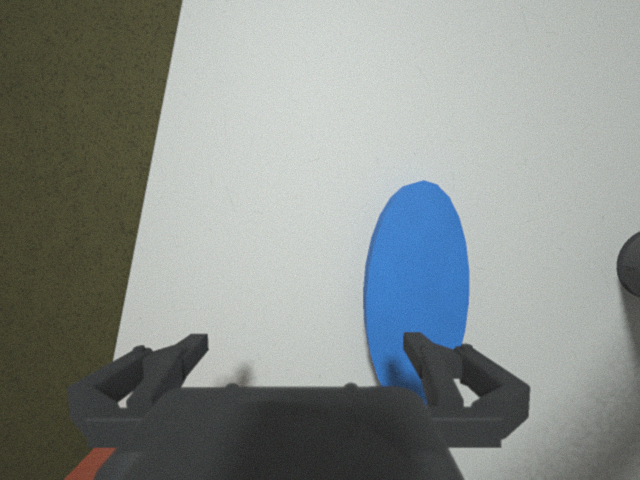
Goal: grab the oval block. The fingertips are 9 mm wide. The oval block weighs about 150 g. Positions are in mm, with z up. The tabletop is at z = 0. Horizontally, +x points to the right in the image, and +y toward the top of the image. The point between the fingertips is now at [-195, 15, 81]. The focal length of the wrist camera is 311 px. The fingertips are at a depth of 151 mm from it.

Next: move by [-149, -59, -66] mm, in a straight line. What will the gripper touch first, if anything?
Nothing
